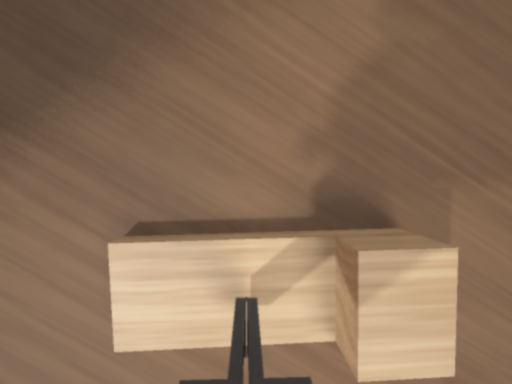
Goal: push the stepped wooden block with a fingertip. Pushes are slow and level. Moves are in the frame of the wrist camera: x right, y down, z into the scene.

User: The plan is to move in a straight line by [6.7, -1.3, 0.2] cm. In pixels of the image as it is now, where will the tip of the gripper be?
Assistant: [384, 284]

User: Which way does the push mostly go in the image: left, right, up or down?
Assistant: right

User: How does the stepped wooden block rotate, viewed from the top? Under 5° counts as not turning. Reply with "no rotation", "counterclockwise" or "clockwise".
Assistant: no rotation

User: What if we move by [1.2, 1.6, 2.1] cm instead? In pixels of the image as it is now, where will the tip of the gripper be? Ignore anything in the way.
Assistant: [268, 321]

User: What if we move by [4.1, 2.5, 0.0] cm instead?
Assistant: [332, 364]

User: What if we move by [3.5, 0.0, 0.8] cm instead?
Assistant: [316, 304]

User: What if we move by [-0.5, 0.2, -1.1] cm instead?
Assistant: [233, 332]
